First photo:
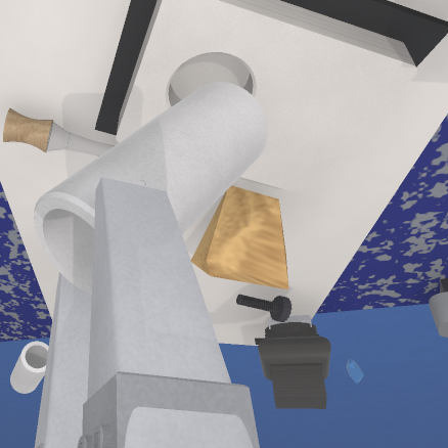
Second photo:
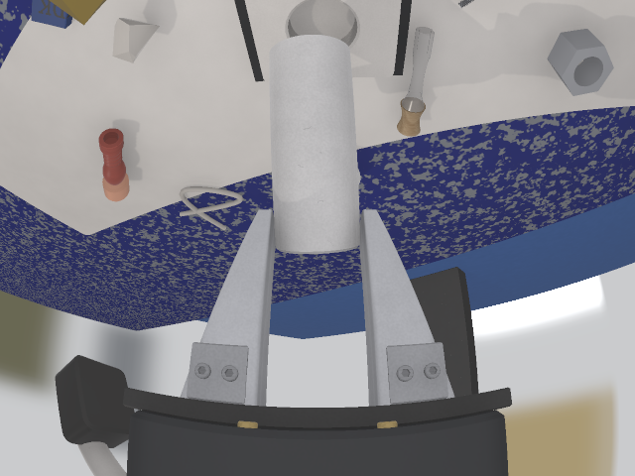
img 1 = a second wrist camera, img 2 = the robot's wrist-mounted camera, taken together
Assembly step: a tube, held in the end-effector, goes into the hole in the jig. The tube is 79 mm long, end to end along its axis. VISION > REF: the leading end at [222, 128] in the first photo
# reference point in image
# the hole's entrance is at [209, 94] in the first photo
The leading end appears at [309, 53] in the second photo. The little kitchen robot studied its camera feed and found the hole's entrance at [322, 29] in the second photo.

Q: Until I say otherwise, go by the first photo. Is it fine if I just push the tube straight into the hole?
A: No. Tilt the tube's rear end 29 deg to the right and 16 deg away from the viewer, pivoting on its leading end. Shift the tube 4.2 mm to the left and 4.1 mm away from the viewer. Then push it straight in.
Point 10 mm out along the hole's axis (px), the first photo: [210, 109]
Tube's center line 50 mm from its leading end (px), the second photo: [314, 171]
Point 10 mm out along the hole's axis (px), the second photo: [323, 38]
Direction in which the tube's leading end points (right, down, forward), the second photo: [-0.04, -0.99, -0.12]
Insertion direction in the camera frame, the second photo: [0.00, -0.90, 0.44]
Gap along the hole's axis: 27.3 mm
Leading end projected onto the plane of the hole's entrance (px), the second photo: [310, 26]
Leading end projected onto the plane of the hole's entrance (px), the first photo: [220, 84]

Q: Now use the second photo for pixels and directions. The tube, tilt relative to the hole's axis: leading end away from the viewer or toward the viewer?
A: Toward

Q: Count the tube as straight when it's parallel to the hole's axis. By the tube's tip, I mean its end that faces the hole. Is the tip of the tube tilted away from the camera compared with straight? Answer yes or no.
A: no

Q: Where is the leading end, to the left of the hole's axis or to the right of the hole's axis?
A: Left

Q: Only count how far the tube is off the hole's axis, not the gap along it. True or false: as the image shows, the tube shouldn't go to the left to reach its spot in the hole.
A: True
